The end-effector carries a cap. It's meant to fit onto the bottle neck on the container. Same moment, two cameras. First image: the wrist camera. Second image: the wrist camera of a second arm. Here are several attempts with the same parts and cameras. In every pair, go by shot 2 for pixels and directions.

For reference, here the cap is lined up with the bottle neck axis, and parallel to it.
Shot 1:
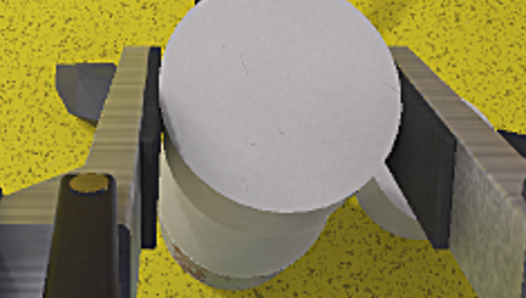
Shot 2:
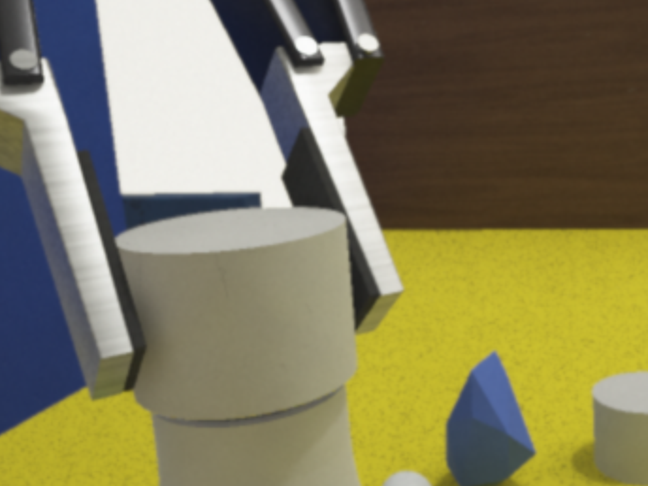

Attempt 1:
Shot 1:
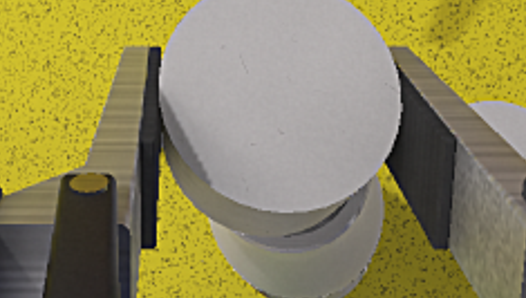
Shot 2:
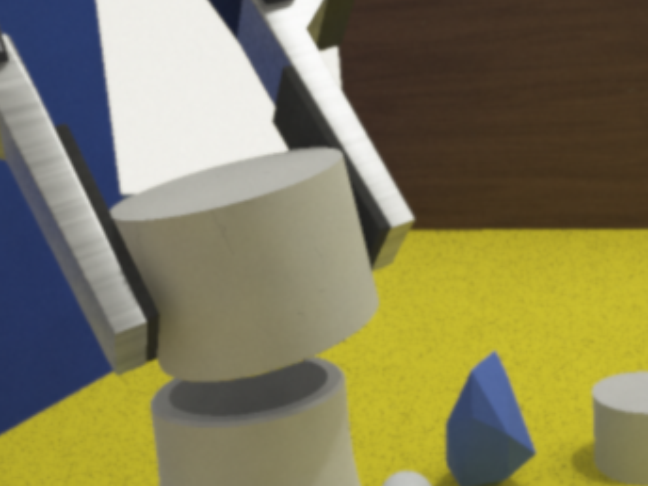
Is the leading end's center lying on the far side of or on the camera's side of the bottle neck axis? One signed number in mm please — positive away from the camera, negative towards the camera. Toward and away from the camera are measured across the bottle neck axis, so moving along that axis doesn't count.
-2.8
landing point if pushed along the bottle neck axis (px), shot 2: [276, 385]
